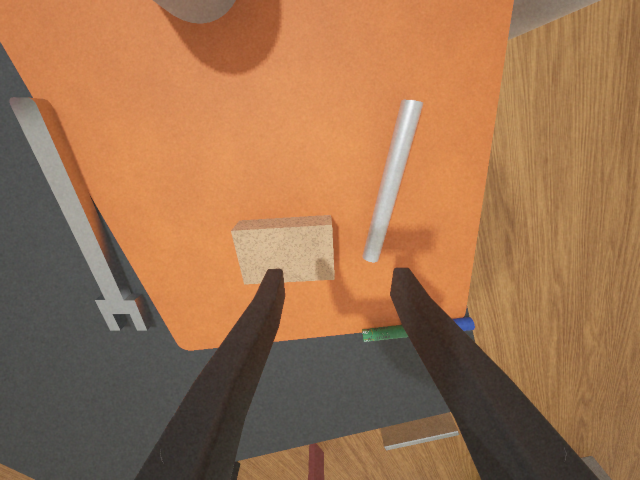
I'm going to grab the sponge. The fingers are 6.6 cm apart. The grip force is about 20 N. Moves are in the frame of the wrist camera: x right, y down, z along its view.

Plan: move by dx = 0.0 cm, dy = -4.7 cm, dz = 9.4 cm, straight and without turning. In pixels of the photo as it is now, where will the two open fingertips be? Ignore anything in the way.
[298, 220] and [363, 219]

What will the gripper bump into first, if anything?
The sponge
